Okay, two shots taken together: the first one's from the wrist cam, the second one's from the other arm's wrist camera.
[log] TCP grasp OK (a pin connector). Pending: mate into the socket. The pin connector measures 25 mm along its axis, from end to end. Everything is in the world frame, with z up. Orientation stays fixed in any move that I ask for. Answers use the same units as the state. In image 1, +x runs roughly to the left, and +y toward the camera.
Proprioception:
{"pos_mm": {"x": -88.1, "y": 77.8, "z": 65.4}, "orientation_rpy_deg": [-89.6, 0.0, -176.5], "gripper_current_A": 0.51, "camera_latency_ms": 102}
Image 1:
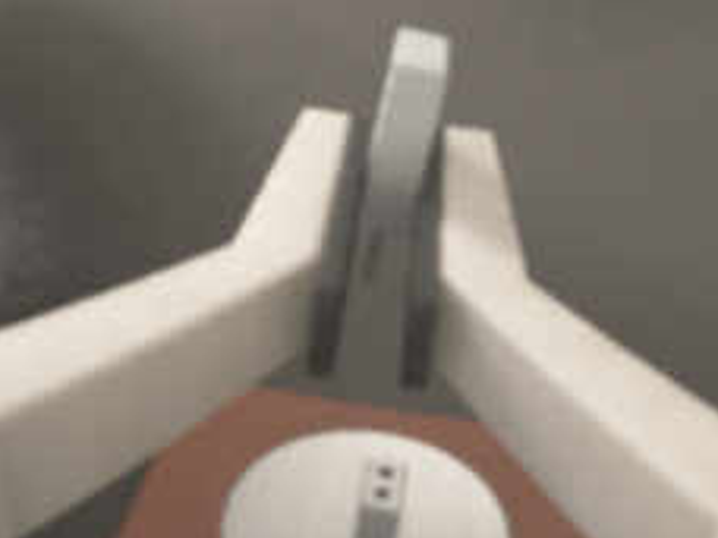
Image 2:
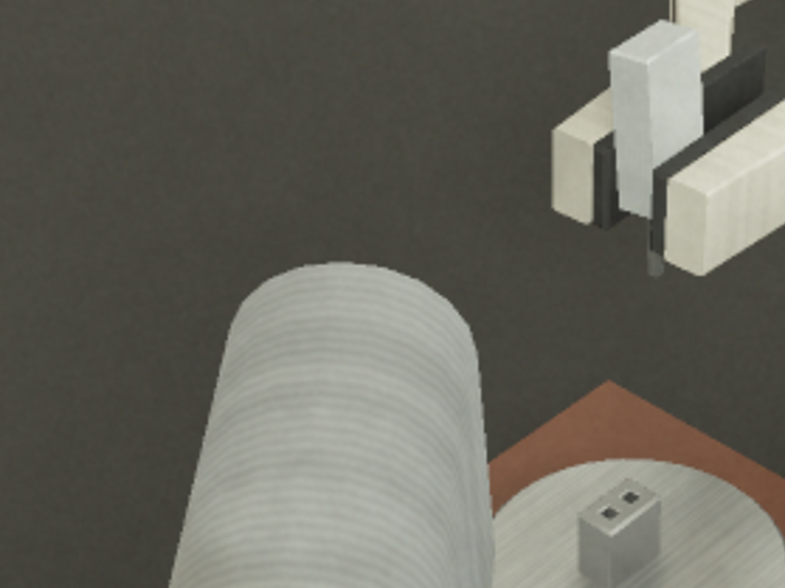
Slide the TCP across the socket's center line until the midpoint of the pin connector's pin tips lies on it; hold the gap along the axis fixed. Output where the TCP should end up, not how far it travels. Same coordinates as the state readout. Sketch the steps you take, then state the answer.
Now at {"x": -88.1, "y": 77.8, "z": 65.4}
Move by {"x": -4.6, "y": -0.8, "z": 0.0}
x: -88.1 - 4.6 = -92.7
y: 77.8 - 0.8 = 77.0
z: 65.4 + 0.0 = 65.4
Final answer: {"x": -92.7, "y": 77.0, "z": 65.4}

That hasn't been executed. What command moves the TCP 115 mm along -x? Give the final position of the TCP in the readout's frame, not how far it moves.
{"x": -203.1, "y": 77.8, "z": 65.4}
